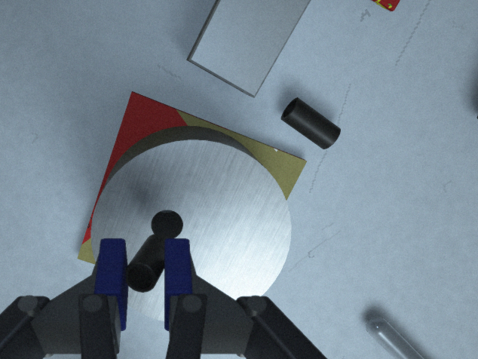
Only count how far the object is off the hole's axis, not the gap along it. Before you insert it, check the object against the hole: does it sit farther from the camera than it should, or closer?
Farther
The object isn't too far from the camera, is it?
Yes, it is.
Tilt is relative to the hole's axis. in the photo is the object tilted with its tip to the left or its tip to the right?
right
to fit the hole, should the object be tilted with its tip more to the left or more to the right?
left
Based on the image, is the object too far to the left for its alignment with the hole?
Yes
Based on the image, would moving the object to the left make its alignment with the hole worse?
Yes
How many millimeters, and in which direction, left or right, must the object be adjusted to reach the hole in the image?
2.7 mm, right
